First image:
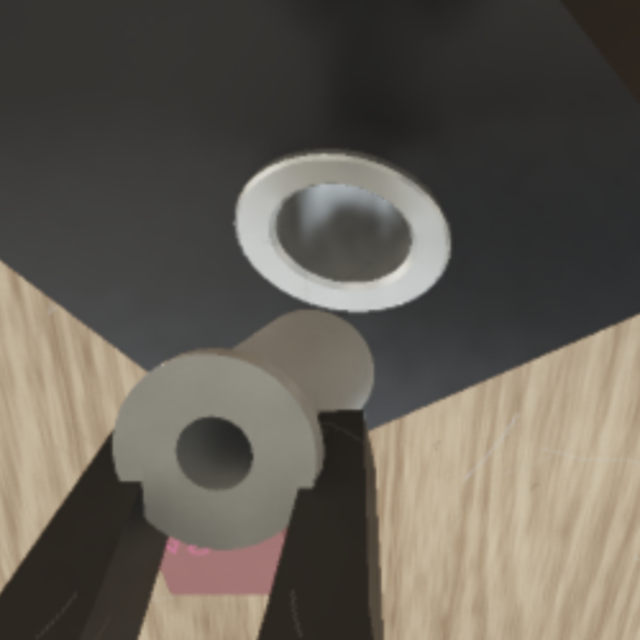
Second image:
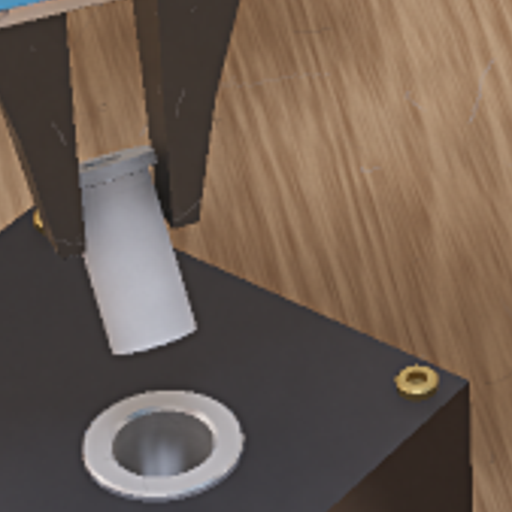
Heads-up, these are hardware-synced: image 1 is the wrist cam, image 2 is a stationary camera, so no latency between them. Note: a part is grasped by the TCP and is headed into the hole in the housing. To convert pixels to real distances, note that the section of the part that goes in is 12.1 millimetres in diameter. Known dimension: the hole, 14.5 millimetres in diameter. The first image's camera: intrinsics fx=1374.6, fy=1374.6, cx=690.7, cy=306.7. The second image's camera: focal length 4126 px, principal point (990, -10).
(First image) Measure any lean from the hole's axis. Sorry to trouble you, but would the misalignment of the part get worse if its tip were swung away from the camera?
Yes

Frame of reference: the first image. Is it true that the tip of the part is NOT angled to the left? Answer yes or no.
yes

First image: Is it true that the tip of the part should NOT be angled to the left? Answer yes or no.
no

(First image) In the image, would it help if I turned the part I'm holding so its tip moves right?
No
